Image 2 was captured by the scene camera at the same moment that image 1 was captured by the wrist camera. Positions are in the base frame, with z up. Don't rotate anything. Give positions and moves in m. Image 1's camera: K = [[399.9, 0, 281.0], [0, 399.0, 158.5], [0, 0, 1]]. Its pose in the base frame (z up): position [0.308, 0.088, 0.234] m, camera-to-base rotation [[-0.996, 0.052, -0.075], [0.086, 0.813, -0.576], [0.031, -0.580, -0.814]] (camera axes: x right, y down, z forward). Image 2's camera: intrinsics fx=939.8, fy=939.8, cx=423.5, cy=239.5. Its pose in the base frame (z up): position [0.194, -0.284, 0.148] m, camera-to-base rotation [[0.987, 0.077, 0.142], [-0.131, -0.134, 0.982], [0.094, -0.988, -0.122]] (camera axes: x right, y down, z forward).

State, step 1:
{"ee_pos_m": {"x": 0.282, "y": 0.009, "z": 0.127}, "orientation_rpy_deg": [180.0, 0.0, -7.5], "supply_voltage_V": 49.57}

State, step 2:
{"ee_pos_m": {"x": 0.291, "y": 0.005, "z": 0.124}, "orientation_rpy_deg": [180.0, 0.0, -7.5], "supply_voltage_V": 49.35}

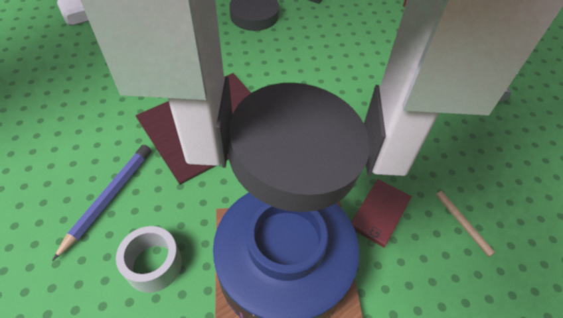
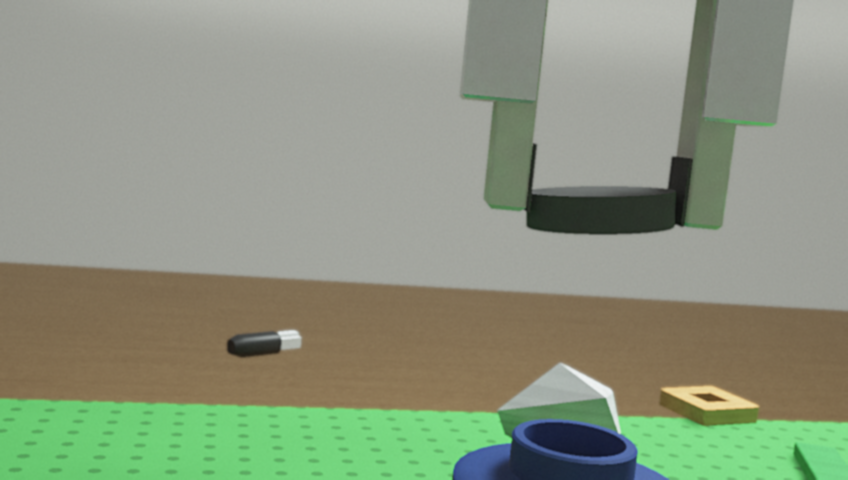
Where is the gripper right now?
{"x": 0.291, "y": 0.005, "z": 0.124}

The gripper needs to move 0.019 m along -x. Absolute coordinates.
{"x": 0.272, "y": 0.005, "z": 0.124}

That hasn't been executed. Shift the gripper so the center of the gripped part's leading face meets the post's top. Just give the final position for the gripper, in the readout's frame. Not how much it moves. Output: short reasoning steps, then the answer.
Now at {"x": 0.291, "y": 0.005, "z": 0.124}
Move by {"x": -0.001, "y": -0.002, "z": -0.070}
x: 0.291 - 0.001 = 0.290
y: 0.005 - 0.002 = 0.003
z: 0.124 - 0.070 = 0.054
Answer: {"x": 0.290, "y": 0.003, "z": 0.054}

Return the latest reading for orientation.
[180.0, 0.0, -7.5]

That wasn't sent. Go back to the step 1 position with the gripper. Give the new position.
{"x": 0.282, "y": 0.009, "z": 0.127}
